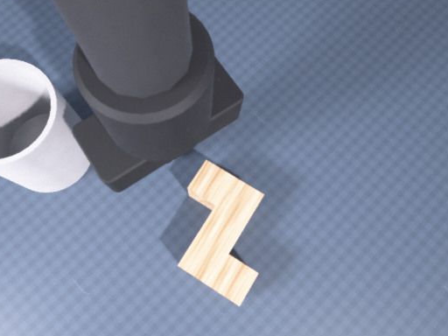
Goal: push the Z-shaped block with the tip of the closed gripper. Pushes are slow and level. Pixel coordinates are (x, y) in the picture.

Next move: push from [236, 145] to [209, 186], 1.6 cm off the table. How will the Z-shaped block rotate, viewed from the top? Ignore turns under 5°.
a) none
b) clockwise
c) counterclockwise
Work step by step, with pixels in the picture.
In the picture, it goes mostly down.
The center of mass is at [220, 231].
The push's line passes left of the center of mass.
Pushing down, left of the center of mass, turns it counterclockwise.
Answer: c
